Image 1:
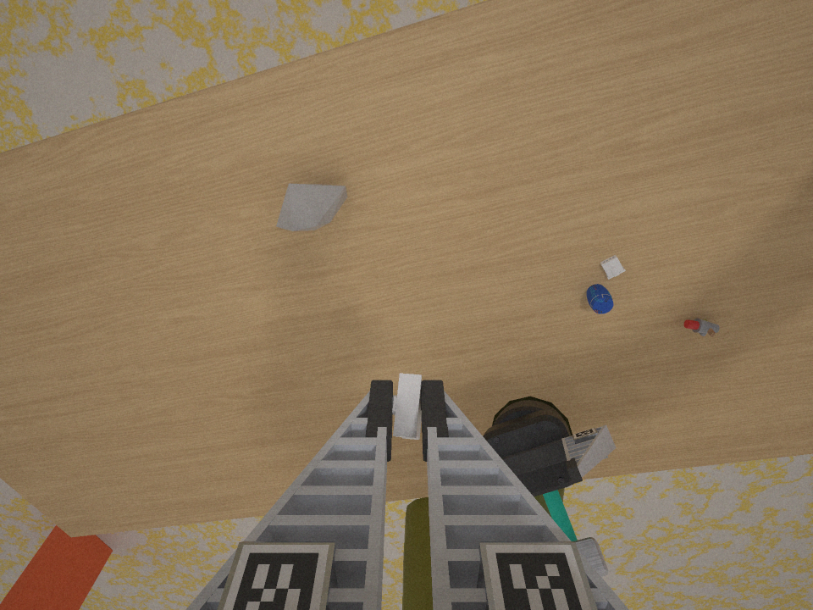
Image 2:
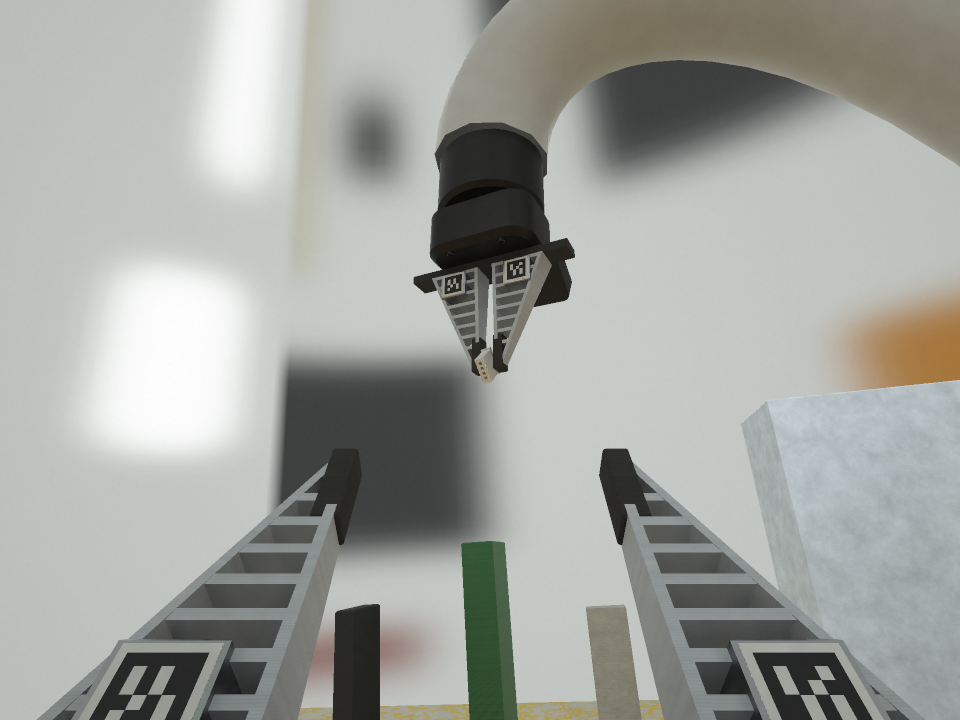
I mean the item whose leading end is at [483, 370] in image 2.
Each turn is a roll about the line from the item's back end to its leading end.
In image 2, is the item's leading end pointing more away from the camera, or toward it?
Toward

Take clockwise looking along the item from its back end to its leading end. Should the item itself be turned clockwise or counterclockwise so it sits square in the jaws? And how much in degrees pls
Counterclockwise, 6°
